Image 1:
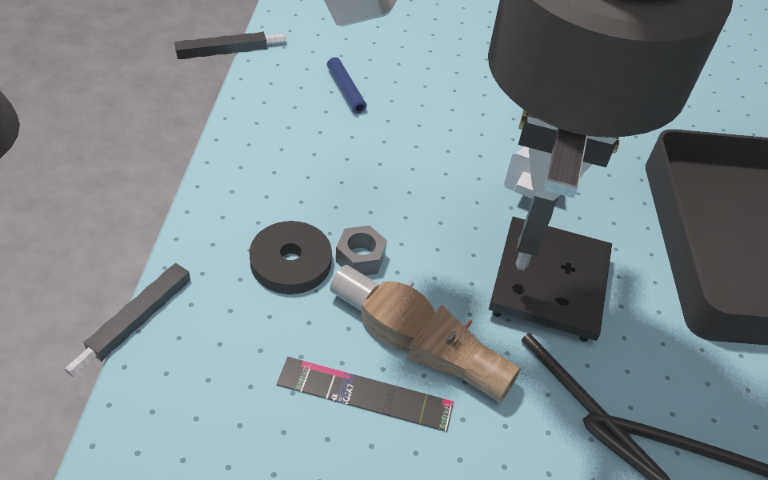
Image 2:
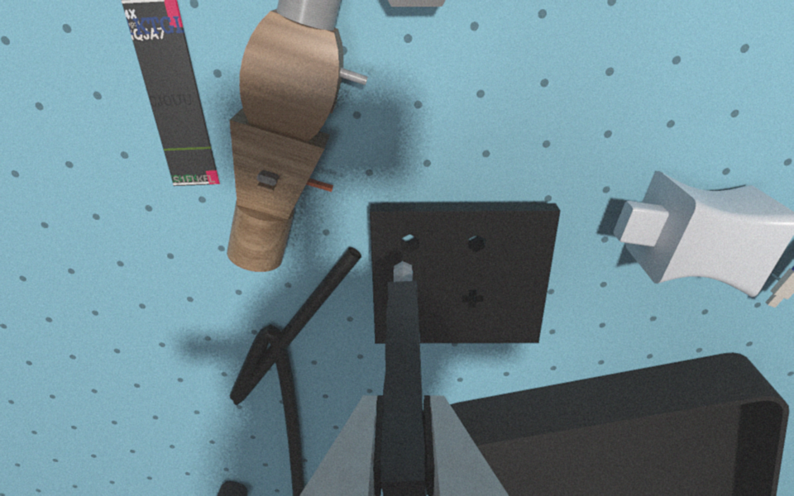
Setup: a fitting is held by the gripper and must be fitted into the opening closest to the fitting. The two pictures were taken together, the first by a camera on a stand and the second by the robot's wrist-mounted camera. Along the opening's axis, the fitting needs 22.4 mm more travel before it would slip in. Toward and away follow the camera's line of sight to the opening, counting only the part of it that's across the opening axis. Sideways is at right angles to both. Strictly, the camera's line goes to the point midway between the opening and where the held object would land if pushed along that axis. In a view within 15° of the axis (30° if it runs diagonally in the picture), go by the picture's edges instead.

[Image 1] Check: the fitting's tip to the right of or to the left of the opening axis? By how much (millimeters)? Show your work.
Leading end at [521, 265], opening at [518, 289]
Gap along the axis ≈ 22.4 mm
Pushed straight in, it lands at [512, 291]
Its miss has a component of 5.0 px left
Scale that way ≈ 1.85 px/mm
Offset = 5.0 / 1.85 = 2.7 mm
Final answer: 2.7 mm left
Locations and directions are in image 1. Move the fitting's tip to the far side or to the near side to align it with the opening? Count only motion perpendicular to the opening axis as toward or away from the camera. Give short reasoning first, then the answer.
Image 1: leading end at [521, 265], opening at [518, 289]
Image 2: leading end at [403, 269], opening at [409, 243]
Let g be the gap along the axis, d the offset away from image 1's camera, and s the offset to the right in image 1
s ≈ -2.7 mm
In image 1 it looks 12.1 mm out along the axis: 0.63 g + 0.77 d = 12.1
In image 2 it looks -2.4 mm across the axis (right is positive): 0.99 d - 0.11 s = -2.4
Solving: g = 22.5 mm, d = -2.7 mm
Final answer: Far side
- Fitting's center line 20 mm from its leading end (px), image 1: [529, 241]
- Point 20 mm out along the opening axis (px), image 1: [526, 266]
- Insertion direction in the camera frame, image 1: [-0.08, 0.64, 0.76]
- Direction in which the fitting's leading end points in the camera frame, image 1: [-0.08, 0.64, 0.76]
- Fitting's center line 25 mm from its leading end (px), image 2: [403, 316]
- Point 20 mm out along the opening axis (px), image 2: [410, 273]
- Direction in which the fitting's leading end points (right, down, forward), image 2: [0.00, -0.49, 0.87]
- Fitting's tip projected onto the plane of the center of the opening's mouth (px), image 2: [403, 236]
